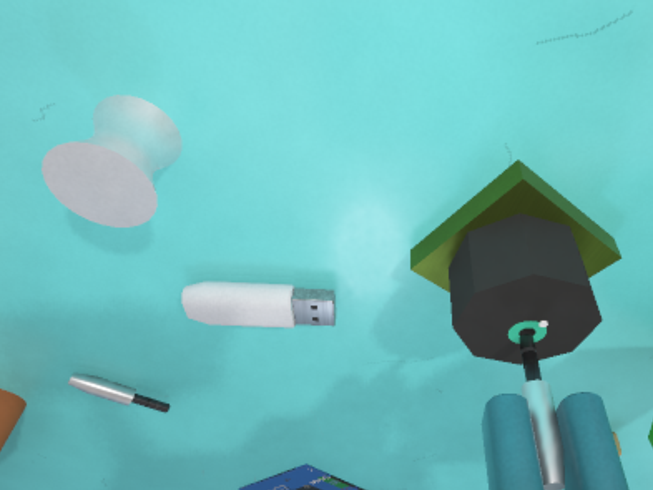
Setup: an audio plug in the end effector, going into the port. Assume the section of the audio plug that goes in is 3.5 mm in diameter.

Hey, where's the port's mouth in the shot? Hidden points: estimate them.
x=527, y=332
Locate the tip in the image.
x=525, y=336
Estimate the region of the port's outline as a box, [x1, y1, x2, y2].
[518, 327, 535, 337]
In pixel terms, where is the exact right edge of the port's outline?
x=535, y=331
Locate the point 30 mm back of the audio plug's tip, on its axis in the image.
x=548, y=458
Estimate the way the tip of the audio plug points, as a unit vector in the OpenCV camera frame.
[0.02, -0.71, 0.71]
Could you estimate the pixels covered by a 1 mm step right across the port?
4.3
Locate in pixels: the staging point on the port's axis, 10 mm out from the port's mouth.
x=534, y=368
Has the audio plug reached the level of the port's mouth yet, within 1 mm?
Yes
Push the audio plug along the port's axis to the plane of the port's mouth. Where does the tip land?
x=525, y=336
